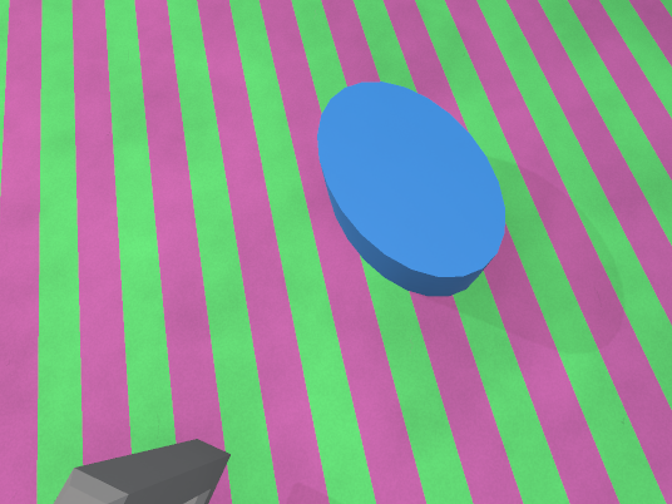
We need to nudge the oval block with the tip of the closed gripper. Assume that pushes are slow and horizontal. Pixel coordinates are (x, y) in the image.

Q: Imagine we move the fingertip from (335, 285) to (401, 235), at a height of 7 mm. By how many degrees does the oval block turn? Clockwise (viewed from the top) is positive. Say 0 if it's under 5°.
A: -16
